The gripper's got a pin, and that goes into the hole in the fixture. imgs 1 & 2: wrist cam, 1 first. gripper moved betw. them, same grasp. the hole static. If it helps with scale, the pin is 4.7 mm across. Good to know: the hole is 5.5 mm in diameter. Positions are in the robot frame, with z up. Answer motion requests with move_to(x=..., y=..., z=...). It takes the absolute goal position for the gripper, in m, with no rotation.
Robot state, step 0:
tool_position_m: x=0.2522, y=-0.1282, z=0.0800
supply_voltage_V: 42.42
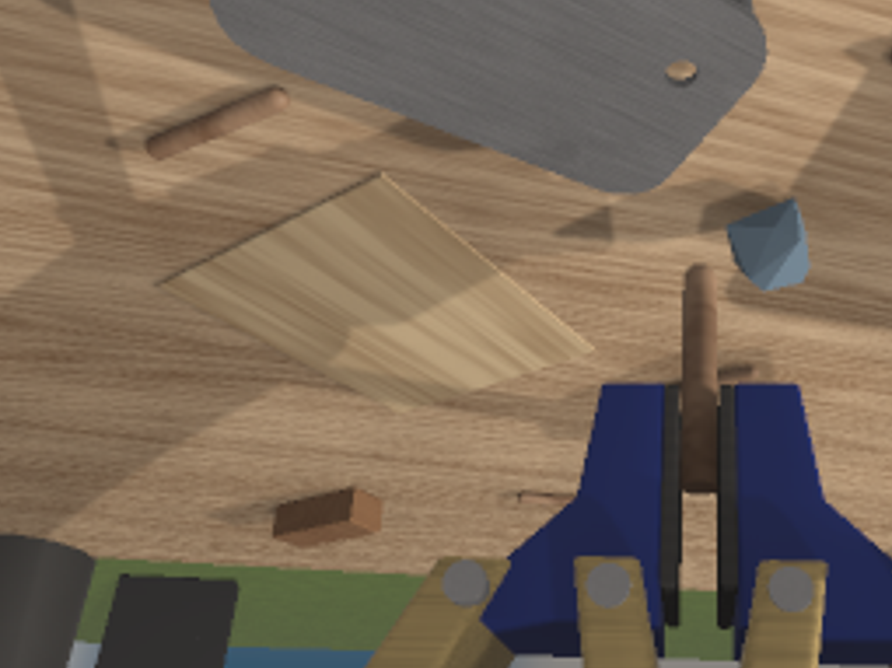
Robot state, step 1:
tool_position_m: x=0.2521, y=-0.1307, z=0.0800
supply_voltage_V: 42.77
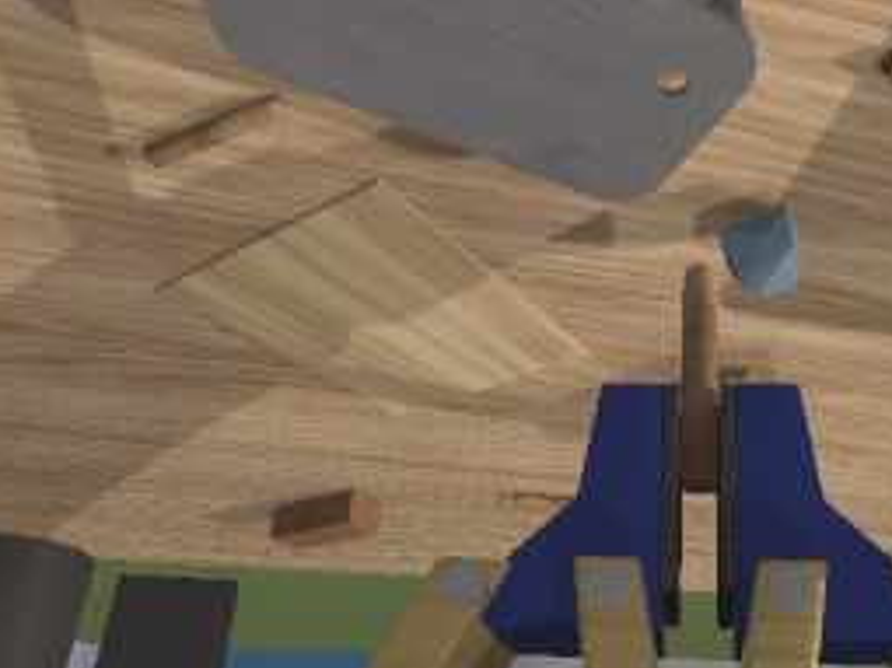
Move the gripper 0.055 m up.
move_to(x=0.2521, y=-0.1307, z=0.1350)
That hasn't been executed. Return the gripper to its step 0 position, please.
move_to(x=0.2522, y=-0.1282, z=0.0800)
